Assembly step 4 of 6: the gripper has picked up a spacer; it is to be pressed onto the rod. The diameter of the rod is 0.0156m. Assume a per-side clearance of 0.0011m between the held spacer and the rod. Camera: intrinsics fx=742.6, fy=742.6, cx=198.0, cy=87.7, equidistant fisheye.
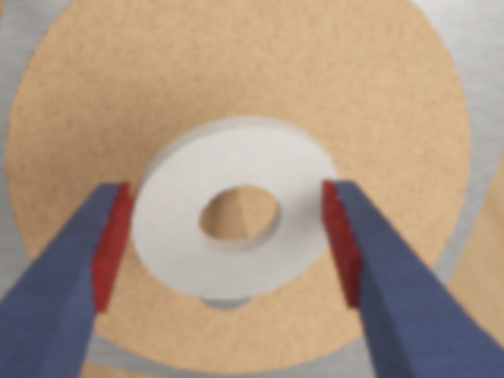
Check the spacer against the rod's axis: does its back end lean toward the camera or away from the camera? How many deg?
15° away
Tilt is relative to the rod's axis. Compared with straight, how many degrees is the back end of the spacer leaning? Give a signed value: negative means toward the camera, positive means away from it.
+15°
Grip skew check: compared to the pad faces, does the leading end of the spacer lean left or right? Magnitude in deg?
Hard to tell from this view: probably between 38° left and 3° left. I'd look again from closer, or from another side.
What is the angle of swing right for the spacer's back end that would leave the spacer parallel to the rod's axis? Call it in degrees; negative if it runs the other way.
-5
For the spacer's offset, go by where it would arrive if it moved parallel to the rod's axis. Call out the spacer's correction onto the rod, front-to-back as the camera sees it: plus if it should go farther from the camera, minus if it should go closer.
+23.3 mm
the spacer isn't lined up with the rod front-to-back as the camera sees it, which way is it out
forward, toward the camera
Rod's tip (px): x=226, y=282
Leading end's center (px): x=235, y=208
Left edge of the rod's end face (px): x=193, y=288
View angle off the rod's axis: 28°
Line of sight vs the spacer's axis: 38°
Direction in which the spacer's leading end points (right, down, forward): [-0.16, -0.45, 0.88]
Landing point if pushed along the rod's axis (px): x=231, y=189
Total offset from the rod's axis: 23.8 mm
